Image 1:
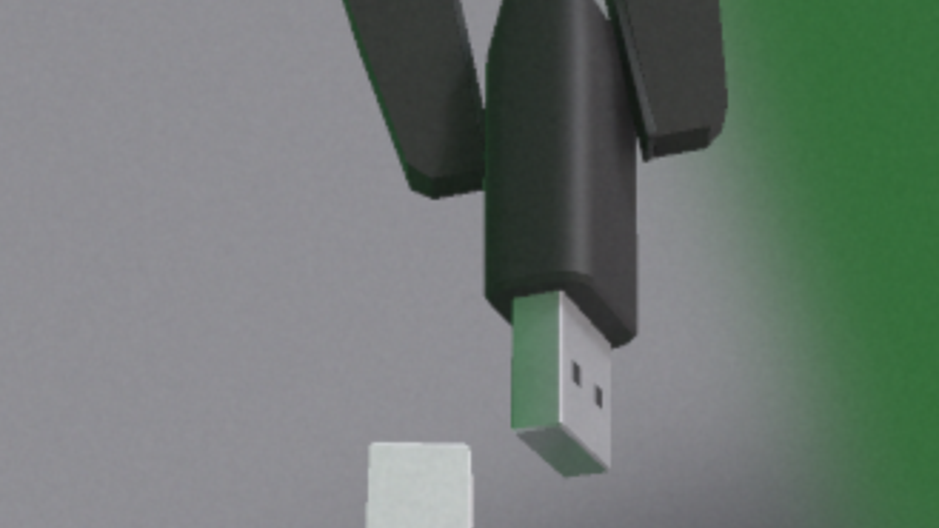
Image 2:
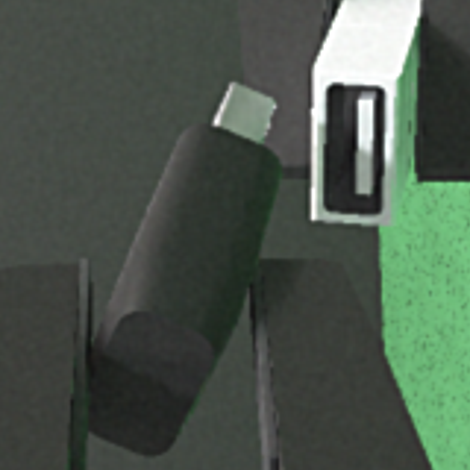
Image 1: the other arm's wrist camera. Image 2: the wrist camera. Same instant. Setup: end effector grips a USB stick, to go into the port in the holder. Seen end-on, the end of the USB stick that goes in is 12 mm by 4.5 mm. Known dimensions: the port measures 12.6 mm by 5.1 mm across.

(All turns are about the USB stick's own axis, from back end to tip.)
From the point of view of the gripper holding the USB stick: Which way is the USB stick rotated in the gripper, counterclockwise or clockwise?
Clockwise
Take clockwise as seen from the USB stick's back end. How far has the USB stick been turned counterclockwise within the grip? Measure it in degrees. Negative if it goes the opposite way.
-22
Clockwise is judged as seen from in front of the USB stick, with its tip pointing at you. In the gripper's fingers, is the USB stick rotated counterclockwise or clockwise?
Counterclockwise
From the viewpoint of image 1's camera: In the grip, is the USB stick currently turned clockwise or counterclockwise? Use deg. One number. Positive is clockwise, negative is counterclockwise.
-22
